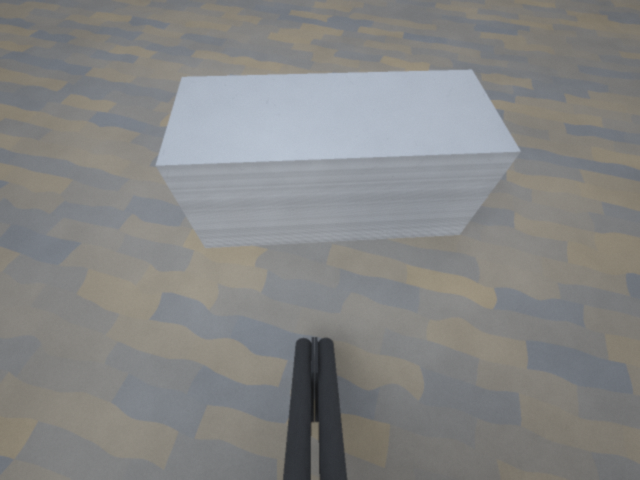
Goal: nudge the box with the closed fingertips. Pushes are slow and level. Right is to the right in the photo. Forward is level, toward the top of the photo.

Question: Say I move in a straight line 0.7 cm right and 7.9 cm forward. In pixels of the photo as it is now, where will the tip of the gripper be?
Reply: [329, 199]

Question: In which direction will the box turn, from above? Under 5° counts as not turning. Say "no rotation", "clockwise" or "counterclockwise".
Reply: no rotation
